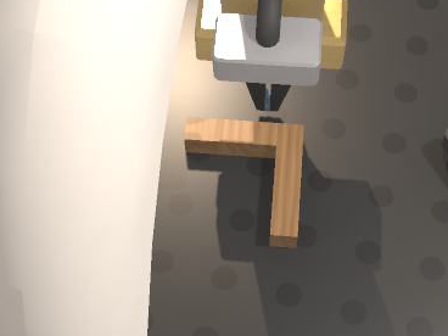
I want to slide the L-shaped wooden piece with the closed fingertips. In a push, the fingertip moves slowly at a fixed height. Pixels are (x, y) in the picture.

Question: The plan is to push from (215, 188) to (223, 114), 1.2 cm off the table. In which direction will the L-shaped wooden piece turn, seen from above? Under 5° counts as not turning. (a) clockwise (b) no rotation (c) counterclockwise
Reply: a
